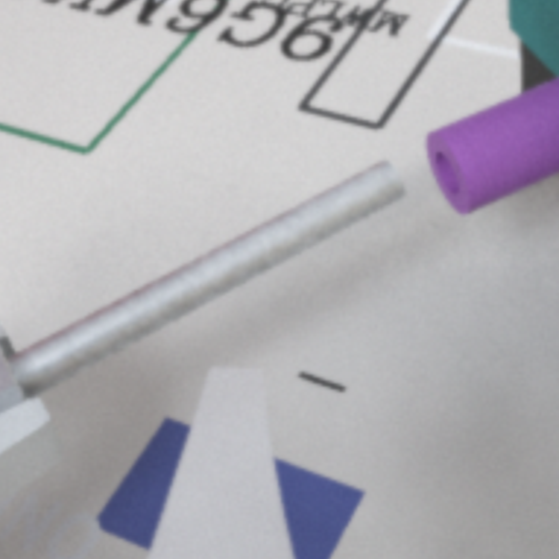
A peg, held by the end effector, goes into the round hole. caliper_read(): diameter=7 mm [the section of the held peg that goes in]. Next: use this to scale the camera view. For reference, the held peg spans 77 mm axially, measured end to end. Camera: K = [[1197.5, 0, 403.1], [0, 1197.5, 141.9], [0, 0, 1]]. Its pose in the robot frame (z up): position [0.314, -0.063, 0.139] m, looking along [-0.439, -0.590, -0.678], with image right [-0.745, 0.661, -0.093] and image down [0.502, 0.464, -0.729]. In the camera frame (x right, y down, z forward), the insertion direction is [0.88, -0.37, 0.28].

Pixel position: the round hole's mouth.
[447, 173]
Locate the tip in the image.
[393, 178]
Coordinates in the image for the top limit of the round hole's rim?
[437, 151]
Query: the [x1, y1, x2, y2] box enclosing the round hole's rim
[435, 151, 459, 195]
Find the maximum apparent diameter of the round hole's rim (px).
47
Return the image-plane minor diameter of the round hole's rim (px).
14
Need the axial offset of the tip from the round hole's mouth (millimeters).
9
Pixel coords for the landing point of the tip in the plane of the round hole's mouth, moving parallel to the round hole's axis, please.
[439, 158]
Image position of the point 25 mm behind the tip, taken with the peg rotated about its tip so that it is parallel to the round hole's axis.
[251, 239]
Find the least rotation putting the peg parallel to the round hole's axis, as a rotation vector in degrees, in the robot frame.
[0, -1, -6]
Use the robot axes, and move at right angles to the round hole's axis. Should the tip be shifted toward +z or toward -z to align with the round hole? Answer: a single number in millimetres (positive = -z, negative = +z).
2
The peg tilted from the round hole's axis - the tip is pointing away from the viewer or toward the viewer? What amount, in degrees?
3° away
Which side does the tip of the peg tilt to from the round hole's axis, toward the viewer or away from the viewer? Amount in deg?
3° away
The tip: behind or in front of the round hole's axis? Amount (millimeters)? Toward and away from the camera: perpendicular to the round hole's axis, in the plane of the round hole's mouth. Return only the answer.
1 mm behind
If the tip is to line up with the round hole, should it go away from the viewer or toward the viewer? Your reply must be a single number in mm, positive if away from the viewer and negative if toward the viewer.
-1
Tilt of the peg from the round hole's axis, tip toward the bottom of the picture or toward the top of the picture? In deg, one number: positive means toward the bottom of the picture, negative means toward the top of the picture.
-5
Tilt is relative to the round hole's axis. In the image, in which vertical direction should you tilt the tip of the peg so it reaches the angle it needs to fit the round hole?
Down
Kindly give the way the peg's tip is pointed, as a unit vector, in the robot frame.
[-0.99, 0.15, 0.01]
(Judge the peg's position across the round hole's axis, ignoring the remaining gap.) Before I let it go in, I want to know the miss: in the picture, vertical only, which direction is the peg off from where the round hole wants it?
Up
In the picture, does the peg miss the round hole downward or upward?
It misses upward in the picture.
